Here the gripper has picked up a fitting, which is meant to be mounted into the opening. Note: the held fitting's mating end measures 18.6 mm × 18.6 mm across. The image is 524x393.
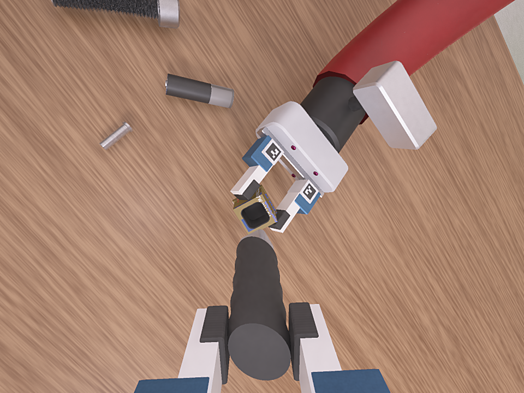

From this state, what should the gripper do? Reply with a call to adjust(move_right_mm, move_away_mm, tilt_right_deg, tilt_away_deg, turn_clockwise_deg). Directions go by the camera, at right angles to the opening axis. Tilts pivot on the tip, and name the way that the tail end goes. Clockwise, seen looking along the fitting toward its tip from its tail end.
adjust(-0.3, 0.1, 0, 0, 0)
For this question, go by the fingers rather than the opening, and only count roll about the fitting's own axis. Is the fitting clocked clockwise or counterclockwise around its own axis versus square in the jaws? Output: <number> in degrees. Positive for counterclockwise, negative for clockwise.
27
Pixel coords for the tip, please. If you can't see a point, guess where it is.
[256, 244]
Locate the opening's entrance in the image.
[255, 215]
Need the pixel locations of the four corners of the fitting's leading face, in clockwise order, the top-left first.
[238, 239], [262, 227], [274, 248], [251, 259]
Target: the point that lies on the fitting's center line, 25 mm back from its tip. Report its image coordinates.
[257, 263]
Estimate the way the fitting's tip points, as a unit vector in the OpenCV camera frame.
[-0.04, -0.30, 0.95]
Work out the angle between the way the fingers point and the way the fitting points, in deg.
0 degrees
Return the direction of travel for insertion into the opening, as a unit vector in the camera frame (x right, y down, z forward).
[-0.04, -0.30, 0.95]
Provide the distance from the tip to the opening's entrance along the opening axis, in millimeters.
53.5 mm
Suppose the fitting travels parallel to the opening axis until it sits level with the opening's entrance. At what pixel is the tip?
[255, 215]
